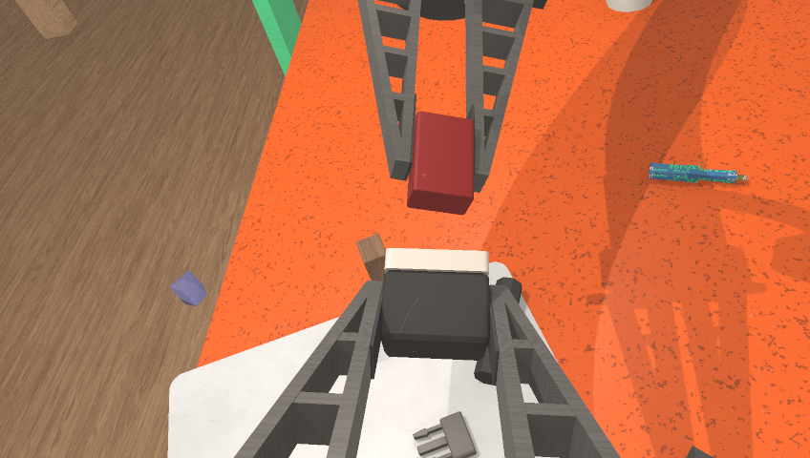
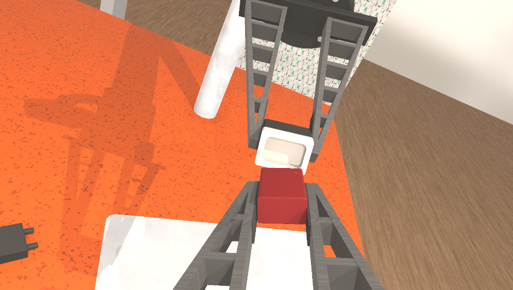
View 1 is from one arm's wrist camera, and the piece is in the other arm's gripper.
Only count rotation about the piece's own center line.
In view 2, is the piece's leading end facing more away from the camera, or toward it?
Away
